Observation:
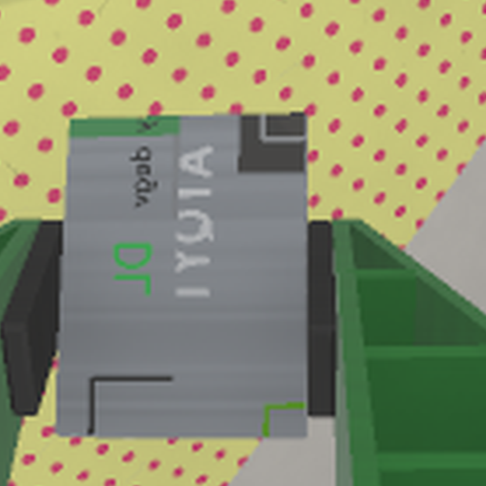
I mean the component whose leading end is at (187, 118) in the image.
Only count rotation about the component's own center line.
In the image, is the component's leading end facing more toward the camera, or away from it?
Away
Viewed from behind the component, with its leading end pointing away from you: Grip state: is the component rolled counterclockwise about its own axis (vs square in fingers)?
Yes
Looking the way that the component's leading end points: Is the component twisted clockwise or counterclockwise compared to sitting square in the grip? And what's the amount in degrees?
Counterclockwise, 3°
